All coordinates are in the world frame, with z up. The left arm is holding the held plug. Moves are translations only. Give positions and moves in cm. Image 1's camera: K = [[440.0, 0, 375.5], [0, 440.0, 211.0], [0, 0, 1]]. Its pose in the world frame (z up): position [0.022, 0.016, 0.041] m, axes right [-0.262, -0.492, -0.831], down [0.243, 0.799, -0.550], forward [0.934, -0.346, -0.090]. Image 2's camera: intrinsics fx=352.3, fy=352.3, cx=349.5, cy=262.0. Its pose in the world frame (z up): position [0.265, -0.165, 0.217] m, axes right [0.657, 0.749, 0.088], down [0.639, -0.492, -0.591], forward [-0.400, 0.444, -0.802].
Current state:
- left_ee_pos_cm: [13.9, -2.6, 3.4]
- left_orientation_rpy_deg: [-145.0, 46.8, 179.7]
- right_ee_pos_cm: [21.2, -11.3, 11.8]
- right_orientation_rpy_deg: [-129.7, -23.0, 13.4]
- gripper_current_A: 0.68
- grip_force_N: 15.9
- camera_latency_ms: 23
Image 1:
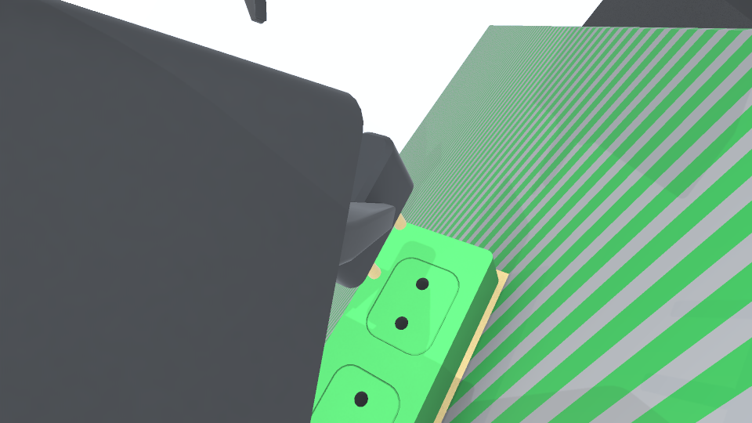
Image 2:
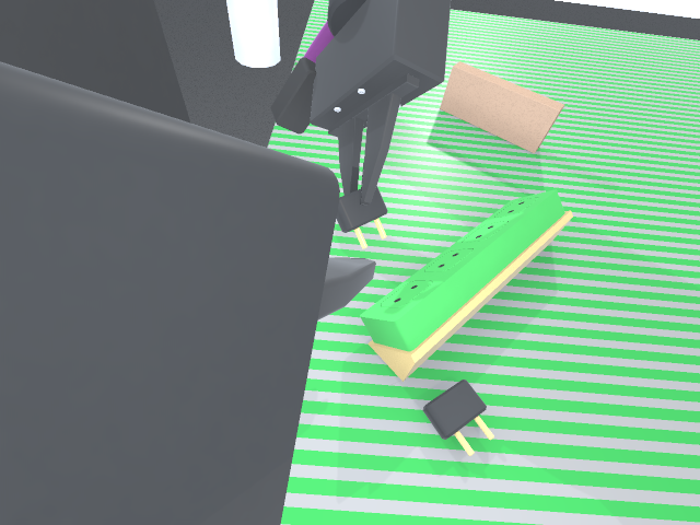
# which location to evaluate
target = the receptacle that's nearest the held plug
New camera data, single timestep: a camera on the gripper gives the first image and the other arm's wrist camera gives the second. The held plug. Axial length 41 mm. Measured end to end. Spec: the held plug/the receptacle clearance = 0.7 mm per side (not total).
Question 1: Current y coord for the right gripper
-11.3
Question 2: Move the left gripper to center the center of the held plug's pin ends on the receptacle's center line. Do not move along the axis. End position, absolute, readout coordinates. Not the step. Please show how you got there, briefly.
Now at [13.9, -2.6, 3.4]
Move by [0.2, 0.3, 0.2]
x: 13.9 + 0.2 = 14.1
y: -2.6 + 0.3 = -2.3
z: 3.4 + 0.2 = 3.6
So: [14.1, -2.3, 3.6]
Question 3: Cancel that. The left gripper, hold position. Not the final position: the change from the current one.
[0.0, 0.0, 0.0]
